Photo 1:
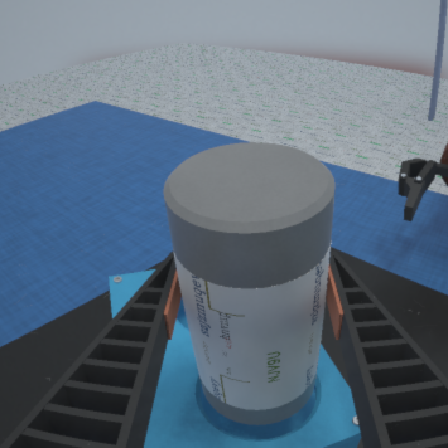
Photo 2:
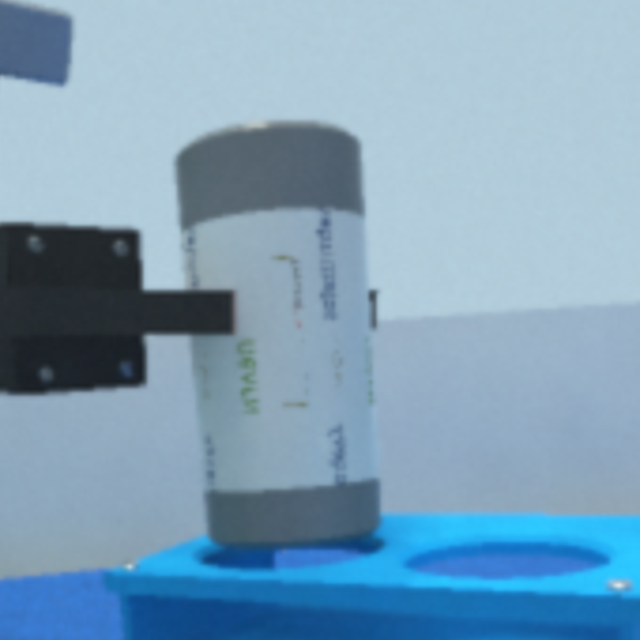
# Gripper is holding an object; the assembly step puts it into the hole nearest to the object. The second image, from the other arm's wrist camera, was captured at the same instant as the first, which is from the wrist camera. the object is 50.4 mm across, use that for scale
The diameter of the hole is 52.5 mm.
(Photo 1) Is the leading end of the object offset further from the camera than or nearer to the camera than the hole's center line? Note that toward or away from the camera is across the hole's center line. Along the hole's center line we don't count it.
further
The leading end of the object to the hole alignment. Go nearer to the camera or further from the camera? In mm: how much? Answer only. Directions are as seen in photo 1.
nearer, 2.9 mm
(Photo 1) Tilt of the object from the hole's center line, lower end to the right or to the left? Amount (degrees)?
right, 2.1 degrees
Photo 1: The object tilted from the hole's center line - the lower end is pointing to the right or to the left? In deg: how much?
right, 2.1 degrees
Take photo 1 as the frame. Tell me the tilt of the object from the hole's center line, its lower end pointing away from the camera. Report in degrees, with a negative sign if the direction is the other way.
2.7
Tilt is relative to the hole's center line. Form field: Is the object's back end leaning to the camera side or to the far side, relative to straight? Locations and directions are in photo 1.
The back end leans 2.7° to the camera side.
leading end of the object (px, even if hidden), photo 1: (258, 378)
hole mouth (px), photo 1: (258, 388)
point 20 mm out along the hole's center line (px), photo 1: (258, 362)
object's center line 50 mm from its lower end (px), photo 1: (254, 306)
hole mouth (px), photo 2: (288, 548)
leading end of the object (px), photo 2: (294, 536)
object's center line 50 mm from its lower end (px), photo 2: (282, 359)
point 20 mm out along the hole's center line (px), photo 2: (283, 480)
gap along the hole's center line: 3.6 mm
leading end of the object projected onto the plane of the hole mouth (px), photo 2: (295, 549)
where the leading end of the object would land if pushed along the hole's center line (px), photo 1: (258, 383)
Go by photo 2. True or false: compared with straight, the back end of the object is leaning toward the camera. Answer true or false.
false
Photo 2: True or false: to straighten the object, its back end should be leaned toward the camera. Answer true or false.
true
